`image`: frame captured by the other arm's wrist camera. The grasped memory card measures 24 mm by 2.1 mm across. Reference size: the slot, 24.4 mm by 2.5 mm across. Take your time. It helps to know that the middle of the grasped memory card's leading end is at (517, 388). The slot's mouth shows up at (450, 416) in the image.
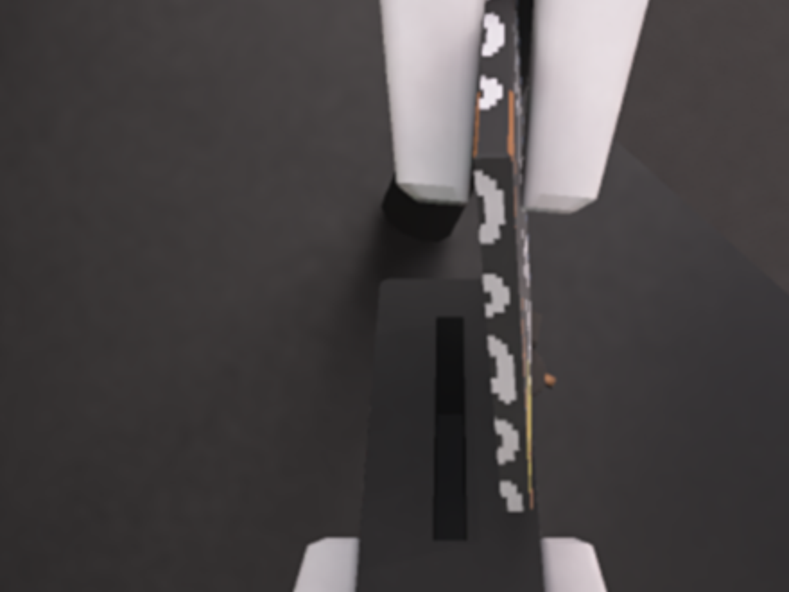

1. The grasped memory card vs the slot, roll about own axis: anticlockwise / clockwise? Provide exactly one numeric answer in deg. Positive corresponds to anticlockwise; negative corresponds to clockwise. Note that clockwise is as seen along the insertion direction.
-3

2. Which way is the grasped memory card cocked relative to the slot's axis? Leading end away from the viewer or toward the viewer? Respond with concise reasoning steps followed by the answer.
Leading end at (517, 388)
30 mm back along its center line: (498, 69)
If it were straight, that would be at (535, 58)
The difference has a component of 10.1 px toward the viewer
At about 7.58 px/mm, that's 10.1 / 7.58 = 1.3 mm
Its back end leans asin(1.3 / 30) = 2° that way, so its leading end points away from the viewer
=> Away

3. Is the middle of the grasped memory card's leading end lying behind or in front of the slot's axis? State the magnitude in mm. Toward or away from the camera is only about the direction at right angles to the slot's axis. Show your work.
Leading end at (517, 388), slot at (450, 416)
Gap along the axis ≈ 2.4 mm
Pushed straight in, it lands at (516, 409)
Its miss has a component of 9.6 px away from the viewer
Scale that way ≈ 9.02 px/mm
Offset = 9.6 / 9.02 = 1.1 mm
=> 1.1 mm behind

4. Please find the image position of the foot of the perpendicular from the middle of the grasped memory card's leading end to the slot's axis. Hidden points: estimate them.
(450, 395)
